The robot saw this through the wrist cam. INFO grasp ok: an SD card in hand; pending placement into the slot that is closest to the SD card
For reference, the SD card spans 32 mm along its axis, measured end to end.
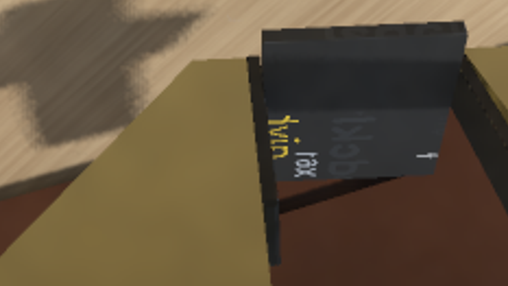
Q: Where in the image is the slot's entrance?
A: [342, 186]
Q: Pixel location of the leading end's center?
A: [346, 172]
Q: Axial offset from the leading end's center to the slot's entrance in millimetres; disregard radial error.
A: 8.7 mm
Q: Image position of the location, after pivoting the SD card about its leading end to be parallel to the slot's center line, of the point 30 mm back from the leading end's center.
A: [363, 41]
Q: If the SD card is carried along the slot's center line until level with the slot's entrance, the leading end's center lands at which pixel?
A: [343, 202]
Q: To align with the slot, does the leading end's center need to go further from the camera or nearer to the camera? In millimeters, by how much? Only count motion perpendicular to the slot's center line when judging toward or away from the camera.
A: further, 2.5 mm
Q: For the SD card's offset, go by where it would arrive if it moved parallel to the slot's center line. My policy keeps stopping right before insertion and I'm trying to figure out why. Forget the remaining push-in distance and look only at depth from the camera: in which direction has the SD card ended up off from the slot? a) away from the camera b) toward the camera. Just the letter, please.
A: b
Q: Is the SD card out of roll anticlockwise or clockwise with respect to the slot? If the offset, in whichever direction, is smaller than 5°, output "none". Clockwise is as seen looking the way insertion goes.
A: clockwise
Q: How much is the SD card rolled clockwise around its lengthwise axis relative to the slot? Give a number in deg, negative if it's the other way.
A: 15
